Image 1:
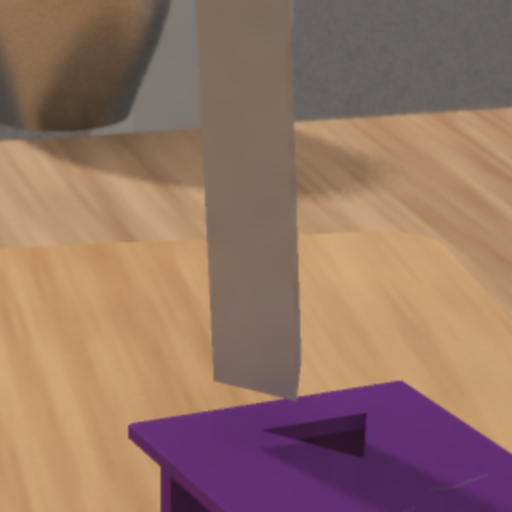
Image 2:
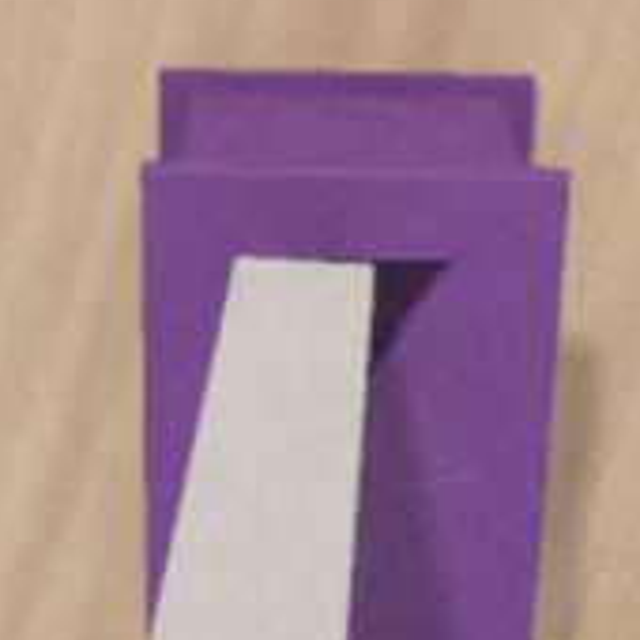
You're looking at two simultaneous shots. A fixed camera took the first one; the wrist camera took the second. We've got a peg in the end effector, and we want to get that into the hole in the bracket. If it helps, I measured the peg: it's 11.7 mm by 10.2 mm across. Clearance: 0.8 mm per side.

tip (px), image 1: (270, 380)
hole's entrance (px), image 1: (330, 433)
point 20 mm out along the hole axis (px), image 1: (336, 274)
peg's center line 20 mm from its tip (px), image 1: (264, 223)
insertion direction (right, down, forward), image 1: [0.01, 0.93, 0.37]
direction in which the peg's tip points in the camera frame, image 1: [0.08, 0.90, 0.42]
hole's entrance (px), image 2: (372, 300)
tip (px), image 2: (304, 296)
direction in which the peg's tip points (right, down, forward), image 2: [0.11, -0.39, 0.91]
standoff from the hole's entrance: 6 mm
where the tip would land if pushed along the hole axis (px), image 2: (303, 263)
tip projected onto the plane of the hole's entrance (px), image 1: (269, 430)
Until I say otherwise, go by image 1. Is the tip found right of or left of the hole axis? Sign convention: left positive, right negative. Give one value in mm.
7
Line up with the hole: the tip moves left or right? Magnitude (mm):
7 mm right
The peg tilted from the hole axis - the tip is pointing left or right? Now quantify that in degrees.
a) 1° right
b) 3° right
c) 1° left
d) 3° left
b
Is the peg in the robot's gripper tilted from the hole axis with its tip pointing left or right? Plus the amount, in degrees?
3° right
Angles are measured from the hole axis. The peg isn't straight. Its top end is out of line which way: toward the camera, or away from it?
toward
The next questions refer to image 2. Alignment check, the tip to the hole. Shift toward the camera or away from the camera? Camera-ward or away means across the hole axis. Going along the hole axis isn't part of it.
away
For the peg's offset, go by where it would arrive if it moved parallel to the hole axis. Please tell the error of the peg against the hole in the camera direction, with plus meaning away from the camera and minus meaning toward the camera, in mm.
-4 mm
